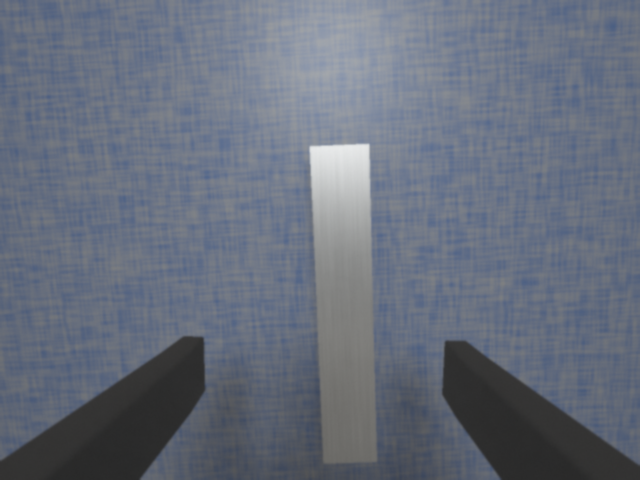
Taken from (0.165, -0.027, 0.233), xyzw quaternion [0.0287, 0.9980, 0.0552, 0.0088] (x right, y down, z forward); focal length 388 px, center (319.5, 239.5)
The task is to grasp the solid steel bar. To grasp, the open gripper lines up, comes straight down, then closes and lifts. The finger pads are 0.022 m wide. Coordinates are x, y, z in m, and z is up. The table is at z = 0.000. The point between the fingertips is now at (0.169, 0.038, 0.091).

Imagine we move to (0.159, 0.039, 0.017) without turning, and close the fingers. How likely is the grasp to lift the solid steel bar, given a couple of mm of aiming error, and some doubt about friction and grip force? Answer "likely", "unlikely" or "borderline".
borderline
